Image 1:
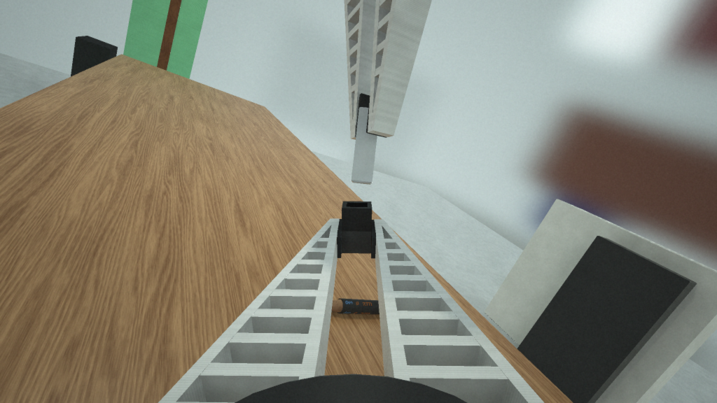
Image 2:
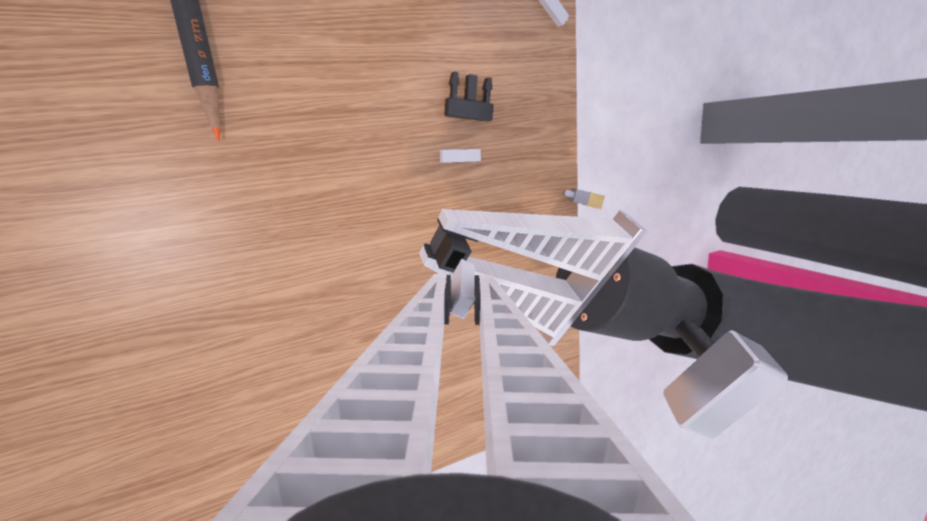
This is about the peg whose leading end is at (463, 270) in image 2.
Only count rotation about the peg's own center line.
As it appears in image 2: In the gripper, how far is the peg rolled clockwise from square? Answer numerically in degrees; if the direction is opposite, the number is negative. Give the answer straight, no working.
27
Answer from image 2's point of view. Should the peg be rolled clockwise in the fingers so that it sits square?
no
